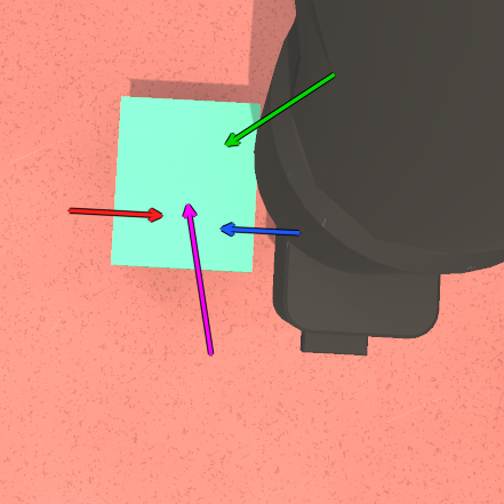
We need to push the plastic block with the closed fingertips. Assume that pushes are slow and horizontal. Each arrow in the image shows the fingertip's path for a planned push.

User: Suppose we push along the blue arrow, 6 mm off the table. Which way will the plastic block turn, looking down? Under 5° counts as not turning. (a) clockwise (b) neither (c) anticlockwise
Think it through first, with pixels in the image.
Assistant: The push goes from (298, 233) to (223, 228).
In the image, it goes mostly left.
The center of mass is at (188, 189).
The push's line passes below the center of mass.
Pushing left, below the center of mass, turns it clockwise.
Answer: a
